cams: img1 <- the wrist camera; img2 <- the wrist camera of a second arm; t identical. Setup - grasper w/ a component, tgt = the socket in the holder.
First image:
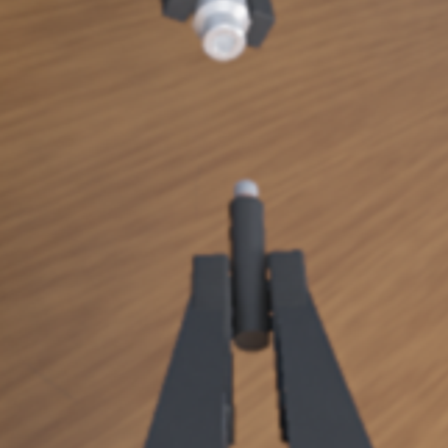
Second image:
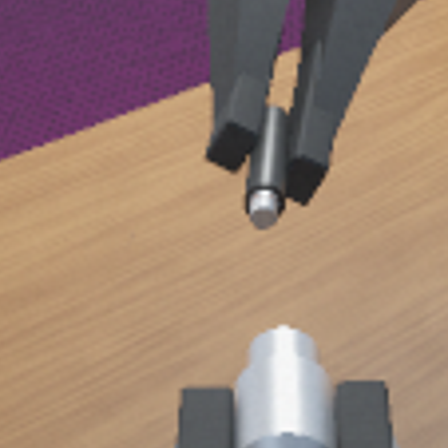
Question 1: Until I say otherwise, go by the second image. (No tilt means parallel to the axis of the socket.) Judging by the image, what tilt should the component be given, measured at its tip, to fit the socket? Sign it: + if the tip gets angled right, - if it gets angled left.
3°
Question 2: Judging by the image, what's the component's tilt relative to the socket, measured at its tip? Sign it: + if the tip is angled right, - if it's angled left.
-3°
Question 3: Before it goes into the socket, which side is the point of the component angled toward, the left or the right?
It's angled toward the left.
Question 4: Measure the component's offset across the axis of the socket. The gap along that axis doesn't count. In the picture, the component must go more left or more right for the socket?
More right
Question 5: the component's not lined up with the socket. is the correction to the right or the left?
to the right
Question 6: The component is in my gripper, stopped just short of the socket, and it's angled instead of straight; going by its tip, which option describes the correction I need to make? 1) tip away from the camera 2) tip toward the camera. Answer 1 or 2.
1
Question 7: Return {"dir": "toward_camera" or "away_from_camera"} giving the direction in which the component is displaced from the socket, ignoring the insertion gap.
{"dir": "away_from_camera"}
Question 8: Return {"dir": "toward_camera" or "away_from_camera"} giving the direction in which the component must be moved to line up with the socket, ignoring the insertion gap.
{"dir": "toward_camera"}
